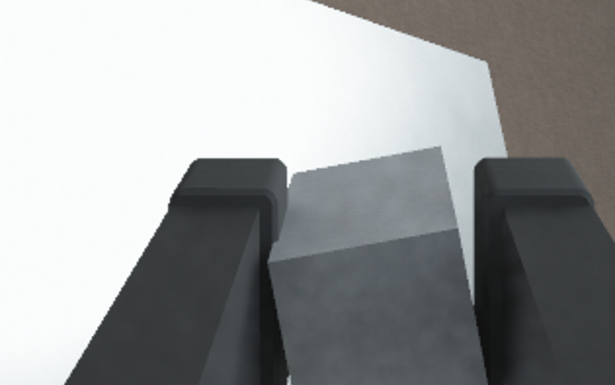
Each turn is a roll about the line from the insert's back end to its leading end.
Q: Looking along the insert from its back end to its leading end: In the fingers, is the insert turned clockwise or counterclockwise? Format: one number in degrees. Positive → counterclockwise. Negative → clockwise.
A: 10
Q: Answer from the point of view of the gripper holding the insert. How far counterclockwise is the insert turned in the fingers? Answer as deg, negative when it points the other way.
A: 10
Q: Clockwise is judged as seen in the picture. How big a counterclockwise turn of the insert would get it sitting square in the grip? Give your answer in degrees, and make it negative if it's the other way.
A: -10
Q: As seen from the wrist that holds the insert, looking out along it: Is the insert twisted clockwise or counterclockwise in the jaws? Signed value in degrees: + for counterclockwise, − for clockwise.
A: 10
